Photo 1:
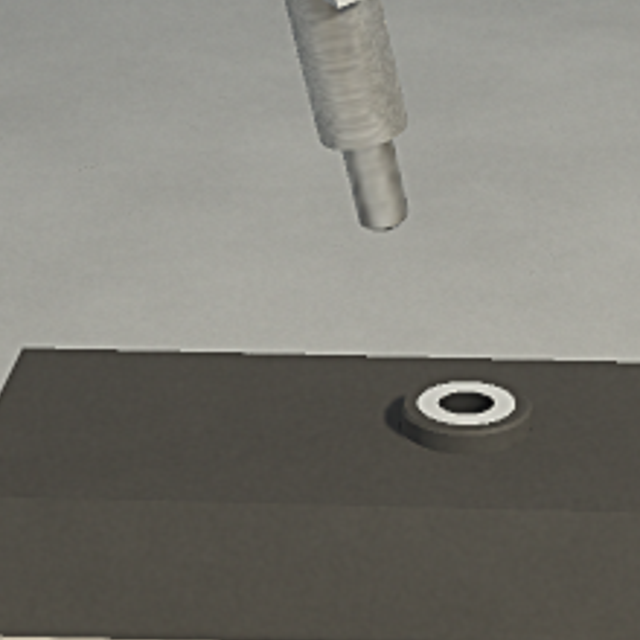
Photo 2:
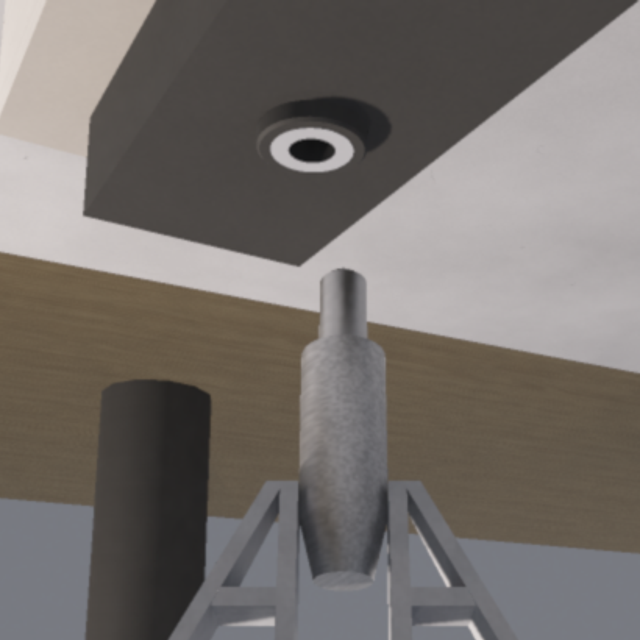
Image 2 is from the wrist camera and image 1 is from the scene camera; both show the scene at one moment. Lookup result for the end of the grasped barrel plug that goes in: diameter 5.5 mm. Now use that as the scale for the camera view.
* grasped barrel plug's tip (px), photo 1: [385, 223]
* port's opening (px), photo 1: [466, 403]
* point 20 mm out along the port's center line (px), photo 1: [468, 233]
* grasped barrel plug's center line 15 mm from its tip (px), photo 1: [355, 94]
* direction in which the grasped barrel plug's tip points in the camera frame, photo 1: [0.19, 0.82, 0.54]
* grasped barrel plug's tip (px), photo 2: [343, 277]
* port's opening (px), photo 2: [312, 150]
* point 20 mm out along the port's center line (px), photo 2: [309, 294]
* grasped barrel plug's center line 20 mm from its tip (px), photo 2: [343, 427]
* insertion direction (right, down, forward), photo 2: [0.01, -0.98, 0.22]
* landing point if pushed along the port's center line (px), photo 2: [344, 118]
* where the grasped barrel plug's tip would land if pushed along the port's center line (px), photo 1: [387, 401]

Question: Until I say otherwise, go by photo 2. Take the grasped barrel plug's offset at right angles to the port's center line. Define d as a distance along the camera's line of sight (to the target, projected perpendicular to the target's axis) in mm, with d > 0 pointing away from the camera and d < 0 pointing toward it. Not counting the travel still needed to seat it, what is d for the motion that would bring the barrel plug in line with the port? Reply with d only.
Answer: 8

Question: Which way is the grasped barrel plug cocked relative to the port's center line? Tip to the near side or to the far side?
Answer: far side

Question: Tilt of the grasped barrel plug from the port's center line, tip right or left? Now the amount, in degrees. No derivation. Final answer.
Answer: 0°

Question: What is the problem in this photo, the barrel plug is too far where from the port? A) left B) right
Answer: B

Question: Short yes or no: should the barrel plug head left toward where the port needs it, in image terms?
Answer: Yes

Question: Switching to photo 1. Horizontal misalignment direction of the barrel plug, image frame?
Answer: left

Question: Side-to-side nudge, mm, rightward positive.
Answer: 9 mm

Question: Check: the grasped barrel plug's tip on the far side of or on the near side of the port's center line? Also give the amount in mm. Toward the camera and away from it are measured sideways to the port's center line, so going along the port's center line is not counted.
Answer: 0 mm
